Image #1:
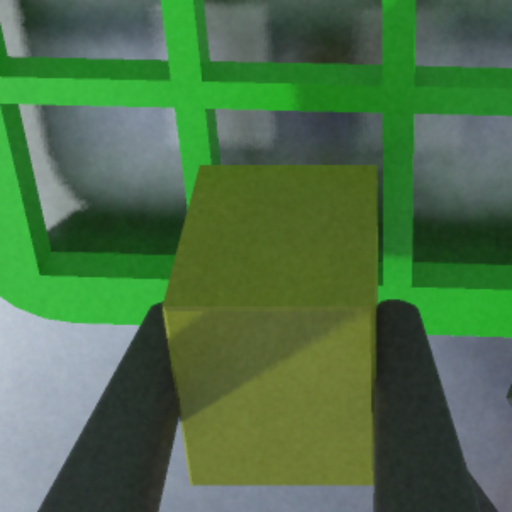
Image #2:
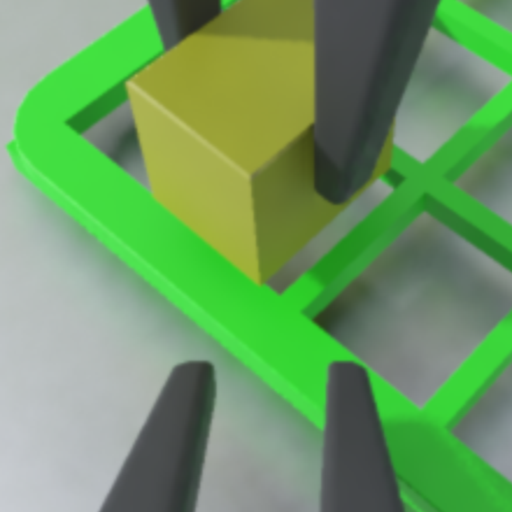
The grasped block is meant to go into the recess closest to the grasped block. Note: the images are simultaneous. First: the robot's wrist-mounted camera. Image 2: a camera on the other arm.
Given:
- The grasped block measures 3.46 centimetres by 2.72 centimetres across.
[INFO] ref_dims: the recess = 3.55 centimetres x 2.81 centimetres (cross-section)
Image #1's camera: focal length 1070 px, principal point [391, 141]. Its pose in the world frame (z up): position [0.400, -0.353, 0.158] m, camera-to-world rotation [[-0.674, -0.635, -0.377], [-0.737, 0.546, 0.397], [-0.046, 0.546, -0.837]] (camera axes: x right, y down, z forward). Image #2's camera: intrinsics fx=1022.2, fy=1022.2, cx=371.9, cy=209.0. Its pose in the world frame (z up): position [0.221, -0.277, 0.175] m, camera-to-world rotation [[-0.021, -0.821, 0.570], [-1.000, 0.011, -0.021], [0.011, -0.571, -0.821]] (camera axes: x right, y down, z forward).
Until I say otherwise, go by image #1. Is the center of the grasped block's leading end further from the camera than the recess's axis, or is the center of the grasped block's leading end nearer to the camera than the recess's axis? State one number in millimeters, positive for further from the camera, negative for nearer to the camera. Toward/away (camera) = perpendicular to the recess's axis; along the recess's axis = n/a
+4.1
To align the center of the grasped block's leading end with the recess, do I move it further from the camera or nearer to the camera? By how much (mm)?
4.1 mm nearer
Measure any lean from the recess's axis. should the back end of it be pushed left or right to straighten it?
left
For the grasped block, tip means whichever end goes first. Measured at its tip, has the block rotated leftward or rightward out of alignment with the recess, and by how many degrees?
Leftward, 3°
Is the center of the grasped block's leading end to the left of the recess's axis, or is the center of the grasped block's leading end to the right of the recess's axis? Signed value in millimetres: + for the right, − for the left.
+0.8
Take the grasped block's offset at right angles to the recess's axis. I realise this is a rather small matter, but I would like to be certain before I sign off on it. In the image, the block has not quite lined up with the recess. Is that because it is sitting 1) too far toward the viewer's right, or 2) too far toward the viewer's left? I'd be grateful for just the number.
1
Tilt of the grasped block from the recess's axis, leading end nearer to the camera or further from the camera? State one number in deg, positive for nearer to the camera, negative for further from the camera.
-1
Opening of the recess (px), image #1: [298, 202]
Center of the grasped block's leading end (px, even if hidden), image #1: [294, 251]
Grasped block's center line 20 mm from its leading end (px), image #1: [283, 337]
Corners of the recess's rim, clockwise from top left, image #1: [205, 108], [382, 113], [383, 286], [224, 281]
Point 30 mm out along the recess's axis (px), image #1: [274, 326]
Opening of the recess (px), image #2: [291, 194]
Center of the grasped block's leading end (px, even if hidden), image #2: [274, 183]
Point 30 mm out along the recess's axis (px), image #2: [282, 91]
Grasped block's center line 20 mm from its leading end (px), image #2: [269, 116]
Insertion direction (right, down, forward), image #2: [-0.01, 0.57, 0.82]
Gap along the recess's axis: 7.8 mm
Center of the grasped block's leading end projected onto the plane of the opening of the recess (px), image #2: [276, 207]
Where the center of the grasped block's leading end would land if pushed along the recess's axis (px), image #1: [299, 221]
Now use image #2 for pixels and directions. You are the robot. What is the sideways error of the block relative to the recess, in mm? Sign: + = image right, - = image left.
-3.2 mm
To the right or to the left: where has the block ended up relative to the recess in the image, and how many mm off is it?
To the left, 3.2 mm
